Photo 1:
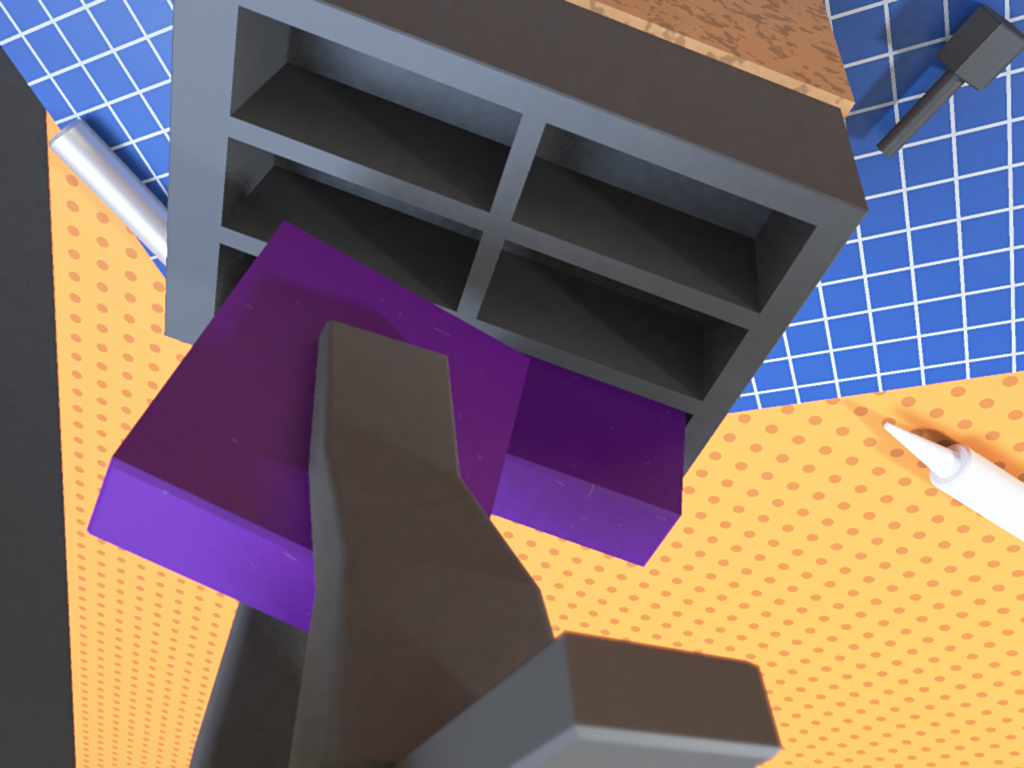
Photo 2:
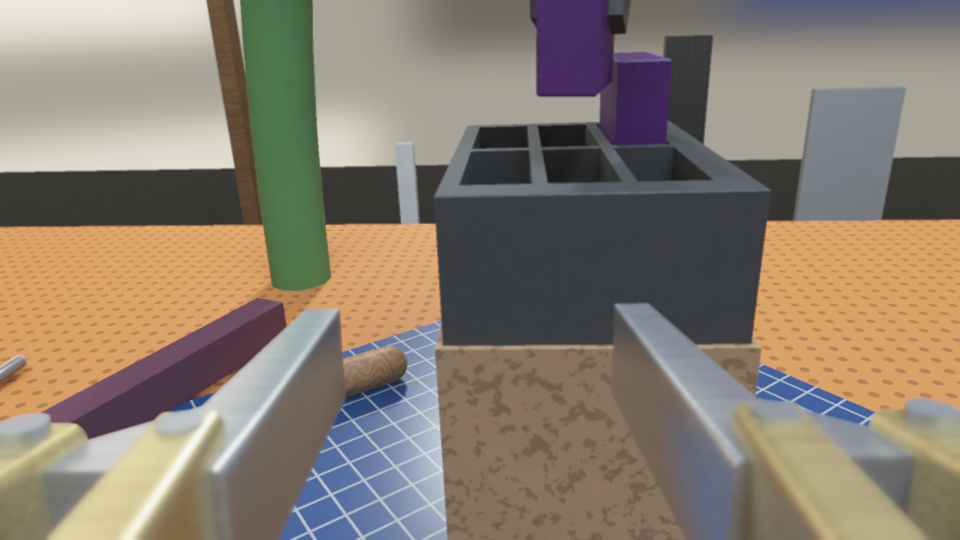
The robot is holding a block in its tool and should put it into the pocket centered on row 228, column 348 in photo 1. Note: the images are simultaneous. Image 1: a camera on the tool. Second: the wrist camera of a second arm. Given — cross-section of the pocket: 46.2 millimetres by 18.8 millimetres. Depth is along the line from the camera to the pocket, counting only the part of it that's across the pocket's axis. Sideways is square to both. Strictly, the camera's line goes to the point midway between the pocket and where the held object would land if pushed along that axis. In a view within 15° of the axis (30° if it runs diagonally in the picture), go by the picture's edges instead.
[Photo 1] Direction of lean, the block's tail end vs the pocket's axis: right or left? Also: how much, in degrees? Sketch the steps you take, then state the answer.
Leading end at (392, 322)
50 mm back along its center line: (276, 570)
If it were straight, that would be at (272, 566)
The difference has a component of 5.7 px right
At about 8.39 px/mm, that's 5.7 / 8.39 = 0.7 mm
Its tail end leans asin(0.7 / 50) = 1° that way, so its leading end points left
Answer: 1° right

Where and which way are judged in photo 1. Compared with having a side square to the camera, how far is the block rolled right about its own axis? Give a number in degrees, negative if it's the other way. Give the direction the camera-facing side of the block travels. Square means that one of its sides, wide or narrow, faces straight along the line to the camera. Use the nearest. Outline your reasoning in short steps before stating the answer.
Across its leading end, its midline runs from (273, 257) to (503, 383)
Square to the camera, that would run from (270, 265) to (508, 376)
So it's rolled about 5° right
Answer: 5

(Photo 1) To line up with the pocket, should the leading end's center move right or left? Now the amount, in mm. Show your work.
Leading end at (392, 322), pocket at (348, 228)
Gap along the axis ≈ 19.2 mm
Pushed straight in, it lands at (422, 260)
Its miss has a component of 80.3 px right
Scale that way ≈ 5.67 px/mm
Offset = 80.3 / 5.67 = 14.2 mm
Answer: 14.2 mm left

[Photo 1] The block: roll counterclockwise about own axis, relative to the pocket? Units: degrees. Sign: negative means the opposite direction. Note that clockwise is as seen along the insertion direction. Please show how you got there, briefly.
Across its leading end, its midline runs from (273, 257) to (503, 383)
Matched to the pocket, that would run from (267, 278) to (513, 365)
So it's rolled about 13° clockwise
Answer: -13
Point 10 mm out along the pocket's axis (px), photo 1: (329, 258)
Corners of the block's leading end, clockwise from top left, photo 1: (288, 223), (525, 356), (482, 408), (259, 288)
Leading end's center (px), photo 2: (577, 89)
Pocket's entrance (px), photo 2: (577, 163)
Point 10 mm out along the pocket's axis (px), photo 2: (577, 128)
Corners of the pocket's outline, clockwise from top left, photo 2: (541, 149), (600, 148), (622, 182), (547, 183)
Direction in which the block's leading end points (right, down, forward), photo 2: [0.02, 0.94, 0.35]
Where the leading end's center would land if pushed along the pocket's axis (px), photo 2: (576, 154)
